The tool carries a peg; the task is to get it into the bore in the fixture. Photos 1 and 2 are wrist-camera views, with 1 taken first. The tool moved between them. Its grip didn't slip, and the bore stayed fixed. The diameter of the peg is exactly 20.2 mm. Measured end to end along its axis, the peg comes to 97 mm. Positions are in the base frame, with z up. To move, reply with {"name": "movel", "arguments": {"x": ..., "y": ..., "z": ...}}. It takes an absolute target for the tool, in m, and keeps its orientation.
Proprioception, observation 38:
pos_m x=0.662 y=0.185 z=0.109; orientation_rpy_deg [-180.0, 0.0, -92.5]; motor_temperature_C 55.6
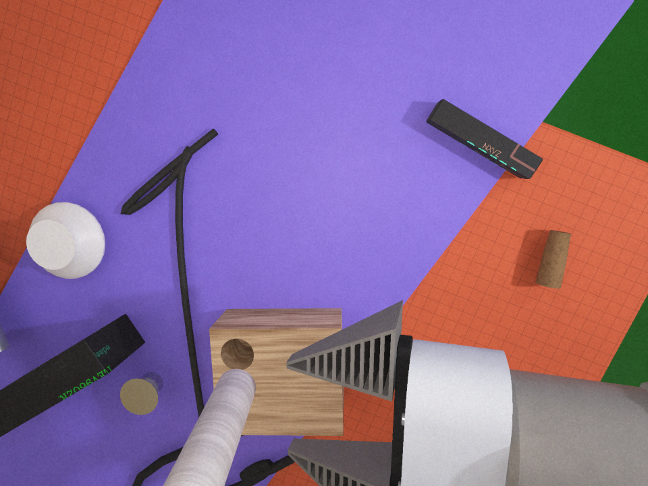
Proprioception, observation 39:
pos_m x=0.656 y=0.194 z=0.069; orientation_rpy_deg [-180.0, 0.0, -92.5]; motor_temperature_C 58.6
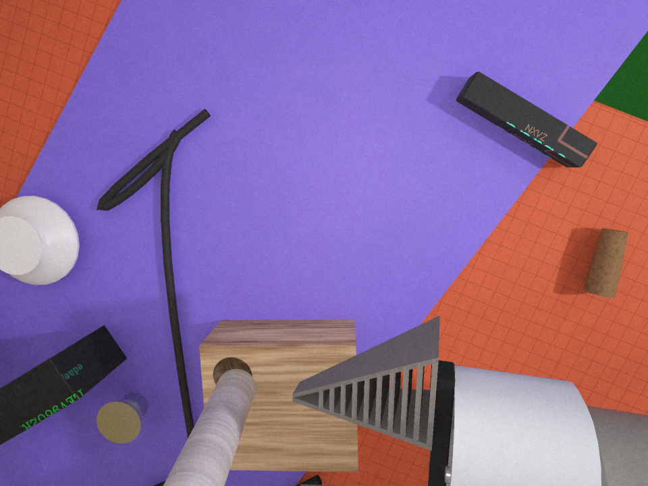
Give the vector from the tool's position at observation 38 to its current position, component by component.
x=-0.006 y=0.009 z=-0.040
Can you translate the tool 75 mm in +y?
{"name": "movel", "arguments": {"x": 0.656, "y": 0.269, "z": 0.069}}
